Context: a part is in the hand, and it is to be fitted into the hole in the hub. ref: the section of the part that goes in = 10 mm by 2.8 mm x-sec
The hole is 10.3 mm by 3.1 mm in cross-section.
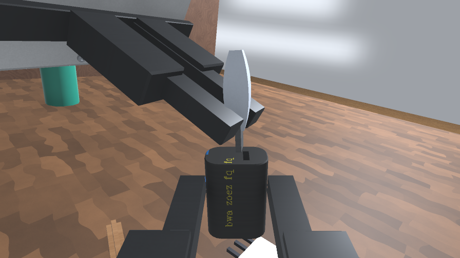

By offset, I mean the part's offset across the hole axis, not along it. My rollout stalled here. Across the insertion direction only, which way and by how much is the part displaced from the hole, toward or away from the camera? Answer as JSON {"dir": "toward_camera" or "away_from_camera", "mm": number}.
{"dir": "away_from_camera", "mm": 2}

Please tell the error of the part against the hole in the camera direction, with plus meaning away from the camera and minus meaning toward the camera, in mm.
+2 mm

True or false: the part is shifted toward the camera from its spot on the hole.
False

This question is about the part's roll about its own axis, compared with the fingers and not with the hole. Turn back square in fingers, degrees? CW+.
+19.8°

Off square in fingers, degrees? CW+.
-19.8°

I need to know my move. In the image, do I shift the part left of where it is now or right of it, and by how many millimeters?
Right of it, 3 mm

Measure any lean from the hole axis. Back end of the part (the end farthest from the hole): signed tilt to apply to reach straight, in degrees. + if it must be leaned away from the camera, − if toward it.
-2.9°

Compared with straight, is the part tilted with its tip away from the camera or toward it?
It's tilted with its tip toward the camera.

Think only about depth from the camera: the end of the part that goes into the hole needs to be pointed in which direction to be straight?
Away from the camera

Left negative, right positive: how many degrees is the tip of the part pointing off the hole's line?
1.9°
